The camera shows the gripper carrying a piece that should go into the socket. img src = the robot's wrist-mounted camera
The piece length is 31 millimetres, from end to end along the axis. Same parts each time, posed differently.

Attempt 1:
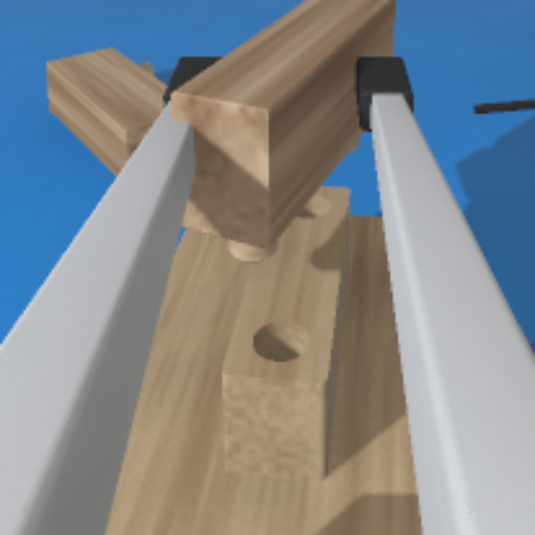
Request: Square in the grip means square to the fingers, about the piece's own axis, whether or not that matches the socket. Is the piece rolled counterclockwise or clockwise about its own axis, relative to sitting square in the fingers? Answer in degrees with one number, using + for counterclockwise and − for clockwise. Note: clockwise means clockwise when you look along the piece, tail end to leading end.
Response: -23
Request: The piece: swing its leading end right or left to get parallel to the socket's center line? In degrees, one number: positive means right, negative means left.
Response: 0
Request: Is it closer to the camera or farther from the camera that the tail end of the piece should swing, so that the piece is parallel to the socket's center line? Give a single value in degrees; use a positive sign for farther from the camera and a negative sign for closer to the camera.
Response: 0
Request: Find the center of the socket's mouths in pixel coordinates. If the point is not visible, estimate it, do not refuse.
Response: (296, 264)
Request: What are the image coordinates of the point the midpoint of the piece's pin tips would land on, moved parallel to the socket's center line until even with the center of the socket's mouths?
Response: (301, 241)

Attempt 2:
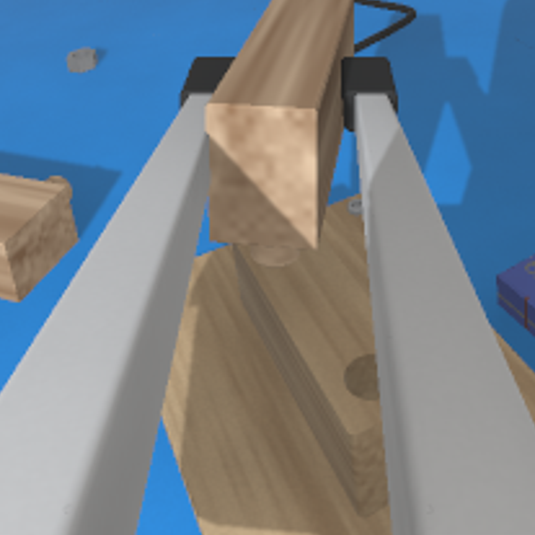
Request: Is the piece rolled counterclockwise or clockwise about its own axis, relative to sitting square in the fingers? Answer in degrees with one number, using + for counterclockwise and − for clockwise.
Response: -8
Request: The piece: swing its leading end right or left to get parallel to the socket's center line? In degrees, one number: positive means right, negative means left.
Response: 6
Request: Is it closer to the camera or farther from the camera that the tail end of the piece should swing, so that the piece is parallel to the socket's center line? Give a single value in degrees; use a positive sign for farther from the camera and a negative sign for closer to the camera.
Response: -5
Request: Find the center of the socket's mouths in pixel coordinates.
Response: (319, 300)
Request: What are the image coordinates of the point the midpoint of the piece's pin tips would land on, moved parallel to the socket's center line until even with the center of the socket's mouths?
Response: (304, 268)

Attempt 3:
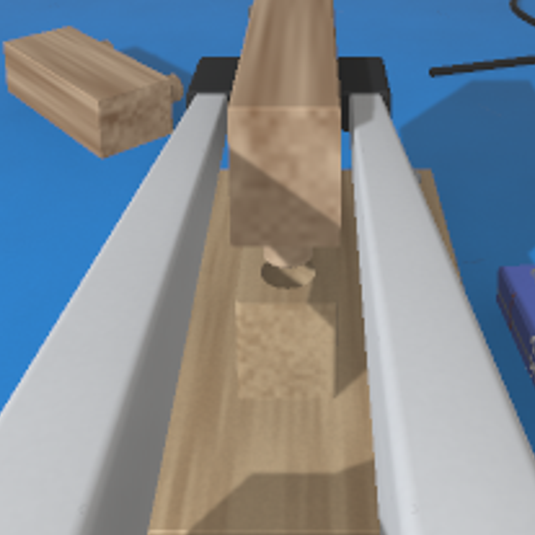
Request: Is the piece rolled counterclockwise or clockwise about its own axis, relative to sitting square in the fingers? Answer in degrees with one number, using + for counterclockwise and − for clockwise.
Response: 0
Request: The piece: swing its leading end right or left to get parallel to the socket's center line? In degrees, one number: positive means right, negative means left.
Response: 0
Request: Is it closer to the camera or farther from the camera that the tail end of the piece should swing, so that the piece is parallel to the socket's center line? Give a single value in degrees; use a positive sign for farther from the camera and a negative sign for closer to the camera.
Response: 0
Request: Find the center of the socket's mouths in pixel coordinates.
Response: (291, 206)
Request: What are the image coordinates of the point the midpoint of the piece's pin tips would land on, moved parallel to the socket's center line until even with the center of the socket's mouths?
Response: (291, 206)

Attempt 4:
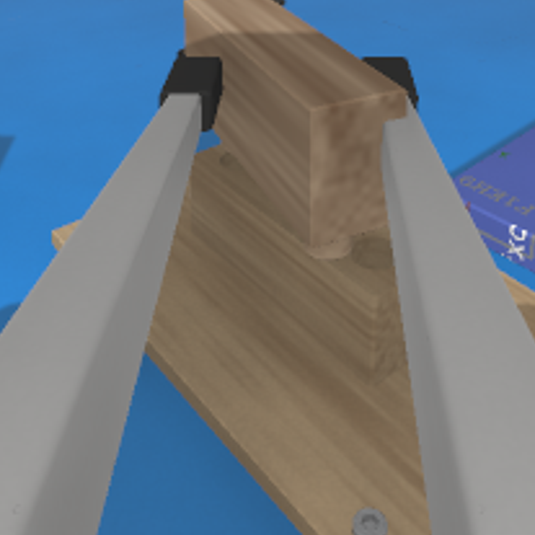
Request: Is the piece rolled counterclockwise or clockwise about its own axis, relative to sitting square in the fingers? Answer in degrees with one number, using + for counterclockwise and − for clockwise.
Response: 26
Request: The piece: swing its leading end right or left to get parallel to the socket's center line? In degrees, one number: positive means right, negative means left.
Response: -1
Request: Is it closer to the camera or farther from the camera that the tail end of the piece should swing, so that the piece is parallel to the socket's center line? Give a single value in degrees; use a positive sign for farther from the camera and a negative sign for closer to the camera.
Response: -2
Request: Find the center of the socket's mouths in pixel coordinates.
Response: (302, 201)
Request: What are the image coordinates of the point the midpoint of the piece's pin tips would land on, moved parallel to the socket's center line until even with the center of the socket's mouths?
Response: (279, 204)

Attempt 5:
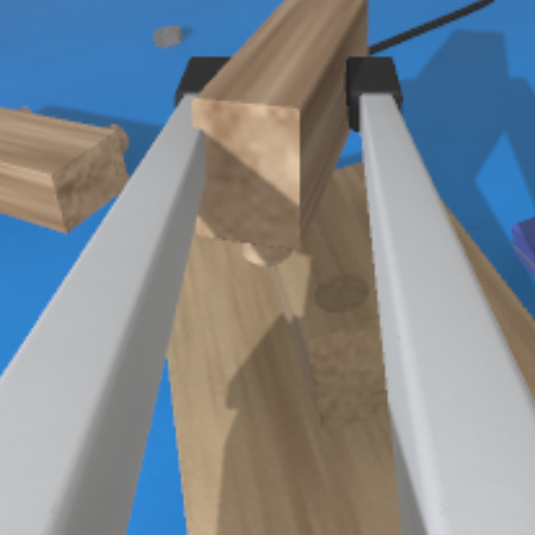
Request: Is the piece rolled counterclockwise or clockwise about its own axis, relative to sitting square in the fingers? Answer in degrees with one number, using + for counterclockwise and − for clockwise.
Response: -13
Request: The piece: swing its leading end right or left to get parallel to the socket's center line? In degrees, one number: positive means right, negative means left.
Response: 9
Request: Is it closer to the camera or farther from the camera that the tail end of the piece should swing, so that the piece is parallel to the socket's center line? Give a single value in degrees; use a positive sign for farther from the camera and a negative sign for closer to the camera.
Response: -1
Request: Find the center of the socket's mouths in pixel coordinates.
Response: (311, 226)
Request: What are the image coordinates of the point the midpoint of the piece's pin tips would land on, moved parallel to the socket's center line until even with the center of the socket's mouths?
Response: (302, 219)

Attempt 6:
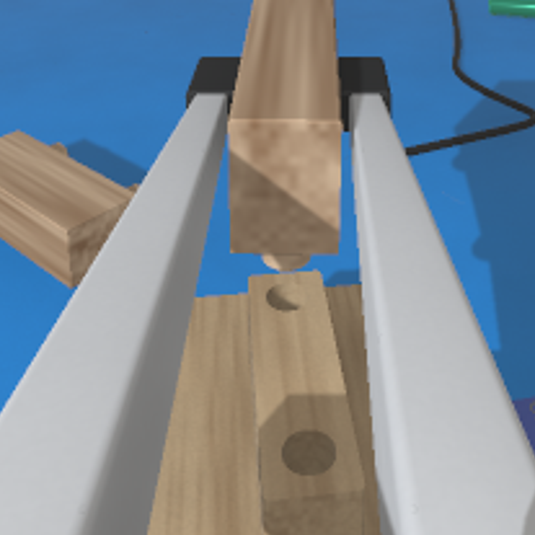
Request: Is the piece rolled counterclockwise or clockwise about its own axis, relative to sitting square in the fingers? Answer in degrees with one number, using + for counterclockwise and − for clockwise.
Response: 0
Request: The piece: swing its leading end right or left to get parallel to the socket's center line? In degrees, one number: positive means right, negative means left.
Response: 1
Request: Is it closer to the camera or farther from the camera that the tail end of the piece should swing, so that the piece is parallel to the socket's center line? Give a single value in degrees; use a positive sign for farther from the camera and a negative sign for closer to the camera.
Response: 3
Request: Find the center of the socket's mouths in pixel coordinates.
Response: (296, 364)
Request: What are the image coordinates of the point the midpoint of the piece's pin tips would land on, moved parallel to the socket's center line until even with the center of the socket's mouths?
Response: (291, 333)

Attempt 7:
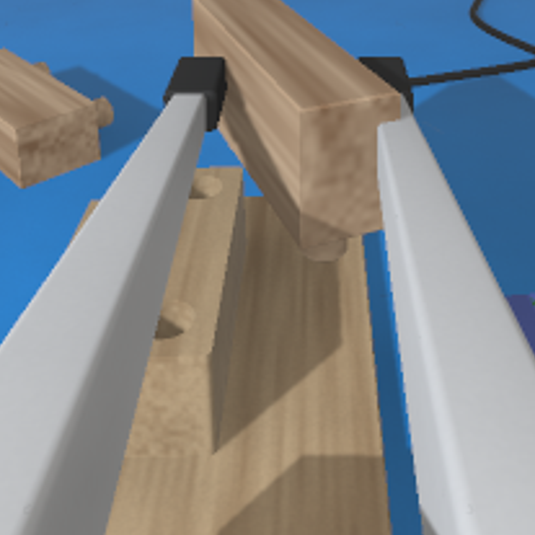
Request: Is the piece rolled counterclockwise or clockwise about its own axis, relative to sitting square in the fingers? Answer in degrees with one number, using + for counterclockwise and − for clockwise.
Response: 23
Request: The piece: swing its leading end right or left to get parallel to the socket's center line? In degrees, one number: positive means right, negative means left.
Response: 1
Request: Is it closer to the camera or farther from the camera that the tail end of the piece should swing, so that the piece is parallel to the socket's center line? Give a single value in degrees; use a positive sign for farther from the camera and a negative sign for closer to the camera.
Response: 0
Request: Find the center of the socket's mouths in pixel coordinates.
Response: (185, 244)
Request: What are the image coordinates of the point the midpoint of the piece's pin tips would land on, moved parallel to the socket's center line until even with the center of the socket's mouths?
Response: (282, 216)

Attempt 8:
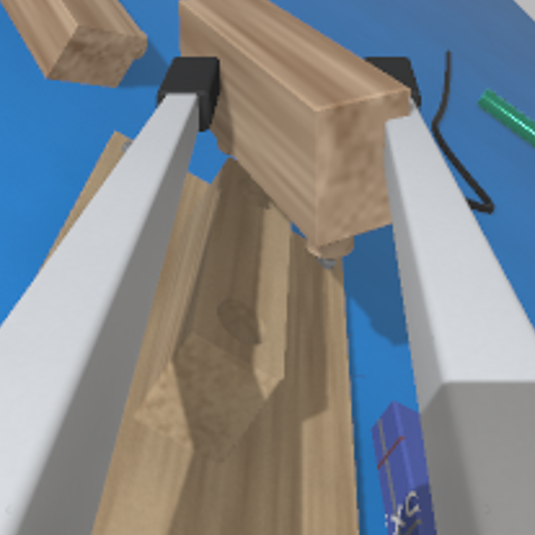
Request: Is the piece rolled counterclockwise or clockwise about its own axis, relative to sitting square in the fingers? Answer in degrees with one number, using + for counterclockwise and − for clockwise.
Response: 28
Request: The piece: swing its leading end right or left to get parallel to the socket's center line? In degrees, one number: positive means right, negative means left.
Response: -31
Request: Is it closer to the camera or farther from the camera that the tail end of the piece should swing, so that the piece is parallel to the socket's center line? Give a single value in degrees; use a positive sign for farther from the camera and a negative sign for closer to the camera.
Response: 10
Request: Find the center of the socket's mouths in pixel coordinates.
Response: (251, 249)
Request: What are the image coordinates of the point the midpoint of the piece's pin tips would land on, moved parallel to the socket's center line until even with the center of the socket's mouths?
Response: (253, 229)
